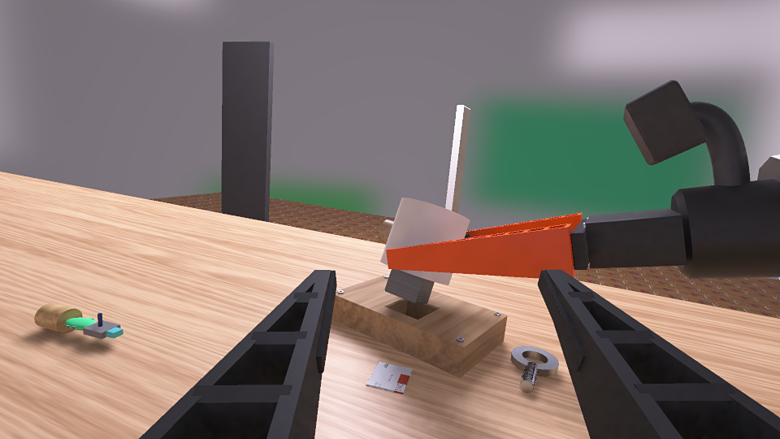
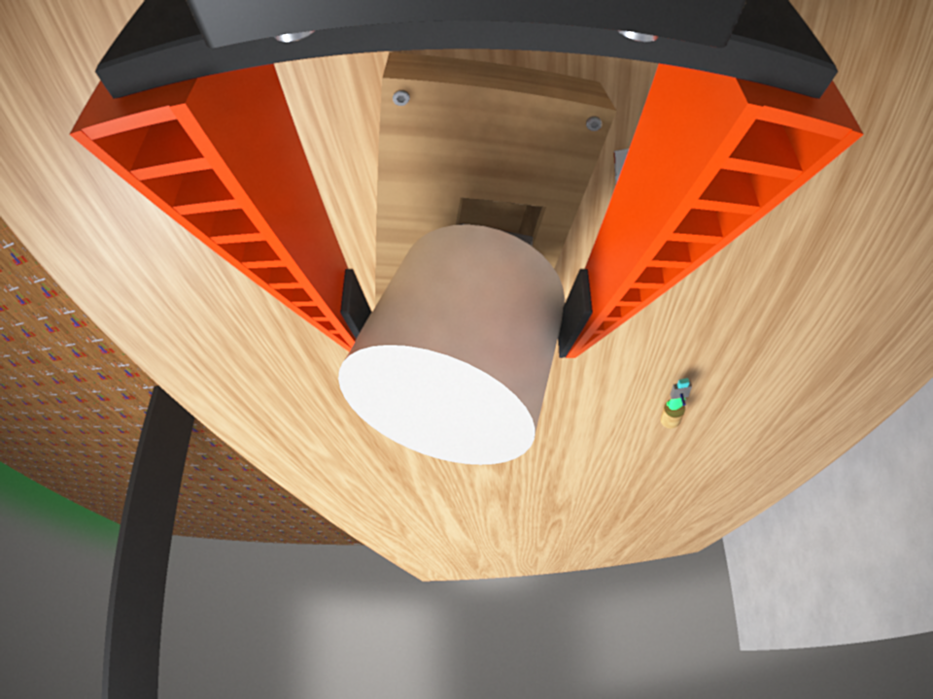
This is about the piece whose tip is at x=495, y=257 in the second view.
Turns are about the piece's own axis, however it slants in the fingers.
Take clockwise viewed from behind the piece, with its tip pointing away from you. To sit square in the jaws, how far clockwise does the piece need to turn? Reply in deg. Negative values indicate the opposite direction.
-0.2
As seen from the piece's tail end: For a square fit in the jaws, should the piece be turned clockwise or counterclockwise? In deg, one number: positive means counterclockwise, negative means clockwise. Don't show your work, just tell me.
0.2
